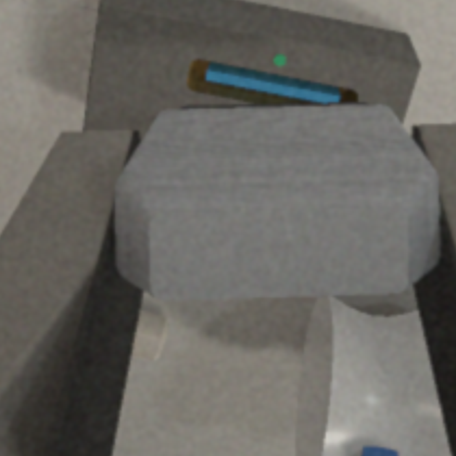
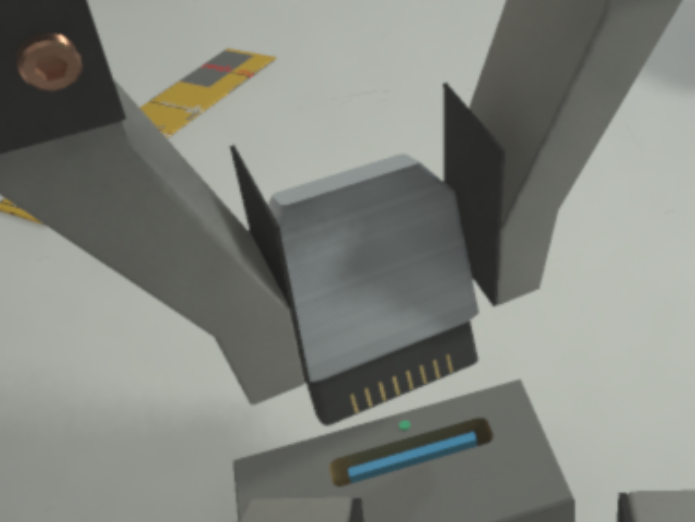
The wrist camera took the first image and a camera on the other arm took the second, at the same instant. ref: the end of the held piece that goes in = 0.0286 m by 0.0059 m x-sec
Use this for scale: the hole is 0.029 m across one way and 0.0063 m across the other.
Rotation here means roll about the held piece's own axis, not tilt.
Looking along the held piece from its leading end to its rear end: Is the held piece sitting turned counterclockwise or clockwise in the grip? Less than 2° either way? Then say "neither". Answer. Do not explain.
neither

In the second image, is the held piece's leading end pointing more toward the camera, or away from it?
Away
